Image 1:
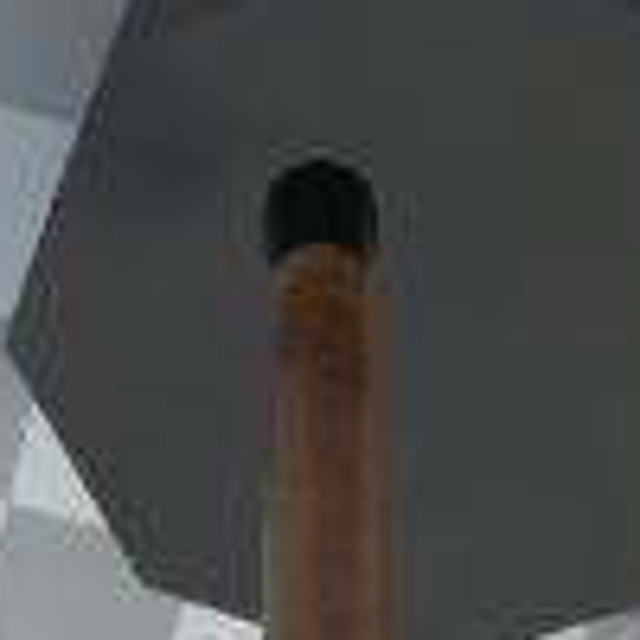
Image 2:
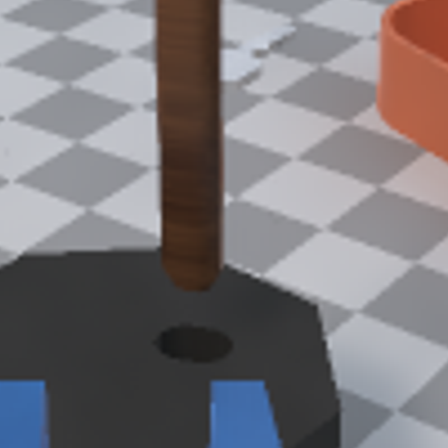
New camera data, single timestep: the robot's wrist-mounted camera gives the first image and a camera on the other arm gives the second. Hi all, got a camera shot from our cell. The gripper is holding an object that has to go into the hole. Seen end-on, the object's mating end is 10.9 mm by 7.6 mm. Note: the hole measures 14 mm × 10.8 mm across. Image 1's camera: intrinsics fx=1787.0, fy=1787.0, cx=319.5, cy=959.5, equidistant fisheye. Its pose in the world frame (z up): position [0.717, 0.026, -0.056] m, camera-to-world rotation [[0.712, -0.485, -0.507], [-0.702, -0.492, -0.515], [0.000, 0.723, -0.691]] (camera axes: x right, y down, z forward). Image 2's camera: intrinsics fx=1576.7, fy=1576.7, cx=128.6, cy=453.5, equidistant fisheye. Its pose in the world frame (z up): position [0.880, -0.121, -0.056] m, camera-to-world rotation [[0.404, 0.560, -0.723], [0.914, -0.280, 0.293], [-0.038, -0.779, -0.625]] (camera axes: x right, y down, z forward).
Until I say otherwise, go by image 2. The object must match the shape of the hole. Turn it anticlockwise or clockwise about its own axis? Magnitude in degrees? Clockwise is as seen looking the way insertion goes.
0°
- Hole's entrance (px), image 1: (319, 227)
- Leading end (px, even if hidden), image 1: (319, 281)
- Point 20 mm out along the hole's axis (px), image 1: (319, 315)
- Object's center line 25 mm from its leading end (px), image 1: (319, 412)
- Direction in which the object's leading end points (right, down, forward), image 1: [0.00, -0.72, 0.69]
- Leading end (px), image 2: (193, 284)
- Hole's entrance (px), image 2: (194, 343)
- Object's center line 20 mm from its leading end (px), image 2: (191, 184)
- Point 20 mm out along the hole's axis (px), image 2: (192, 248)
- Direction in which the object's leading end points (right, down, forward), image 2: [0.04, 0.78, 0.63]
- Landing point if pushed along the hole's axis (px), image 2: (194, 343)
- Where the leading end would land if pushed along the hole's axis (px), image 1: (319, 227)

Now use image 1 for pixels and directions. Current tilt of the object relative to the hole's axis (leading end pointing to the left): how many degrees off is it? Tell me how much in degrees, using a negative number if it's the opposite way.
0
